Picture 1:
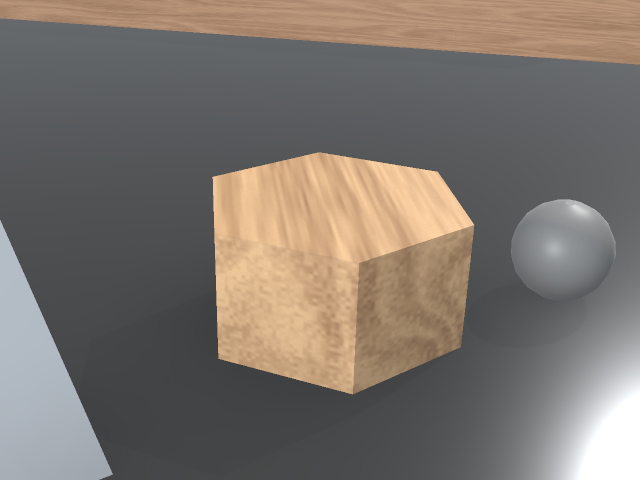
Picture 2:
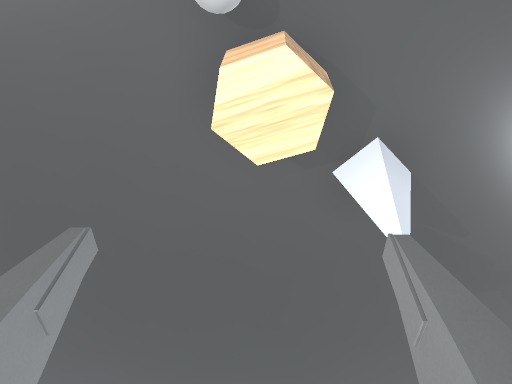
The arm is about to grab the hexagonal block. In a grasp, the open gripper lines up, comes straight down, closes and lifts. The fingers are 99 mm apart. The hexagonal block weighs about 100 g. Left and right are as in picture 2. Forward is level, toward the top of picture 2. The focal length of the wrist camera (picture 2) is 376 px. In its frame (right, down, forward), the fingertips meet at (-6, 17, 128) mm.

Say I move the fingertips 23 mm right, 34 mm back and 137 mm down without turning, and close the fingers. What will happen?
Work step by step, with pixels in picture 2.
Open fingertips: (216, 145) and (359, 147)
Their height above the table: 32 mm
Way in: clear.
The fingers overlap it by 8 mm from their tips.
They meet a corner or a slope.
That's too steep for friction to hold.
Answer: It slips out as the fingers close.

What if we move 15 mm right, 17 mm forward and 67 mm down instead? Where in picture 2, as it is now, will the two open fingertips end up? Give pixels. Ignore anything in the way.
(174, 116) and (389, 118)

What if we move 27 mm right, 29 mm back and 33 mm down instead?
(197, 239) and (415, 244)
